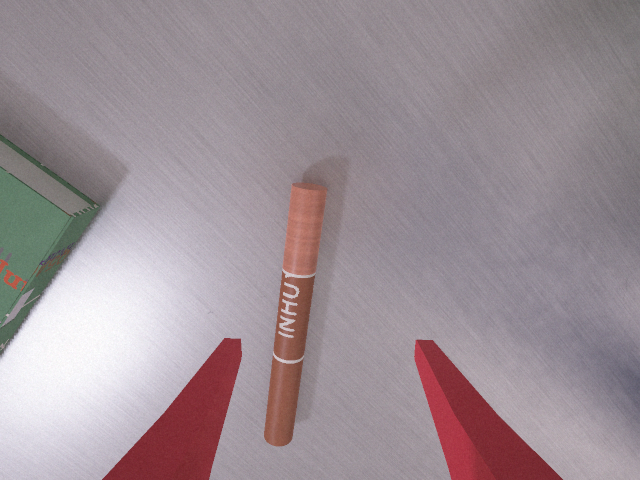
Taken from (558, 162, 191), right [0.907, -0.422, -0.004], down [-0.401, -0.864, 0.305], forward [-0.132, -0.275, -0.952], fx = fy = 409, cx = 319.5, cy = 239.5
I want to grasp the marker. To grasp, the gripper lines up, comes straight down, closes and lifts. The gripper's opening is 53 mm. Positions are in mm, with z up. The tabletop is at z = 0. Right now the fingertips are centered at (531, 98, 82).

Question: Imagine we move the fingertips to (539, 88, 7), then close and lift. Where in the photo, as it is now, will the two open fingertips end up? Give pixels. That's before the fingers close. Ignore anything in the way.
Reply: (295, 270) and (405, 270)

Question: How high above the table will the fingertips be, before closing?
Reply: 7 mm

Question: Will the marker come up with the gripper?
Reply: No

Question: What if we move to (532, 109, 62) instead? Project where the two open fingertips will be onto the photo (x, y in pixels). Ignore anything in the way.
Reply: (241, 287) and (395, 288)

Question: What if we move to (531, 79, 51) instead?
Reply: (279, 342) and (415, 343)

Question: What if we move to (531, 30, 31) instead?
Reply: (330, 401) and (443, 402)
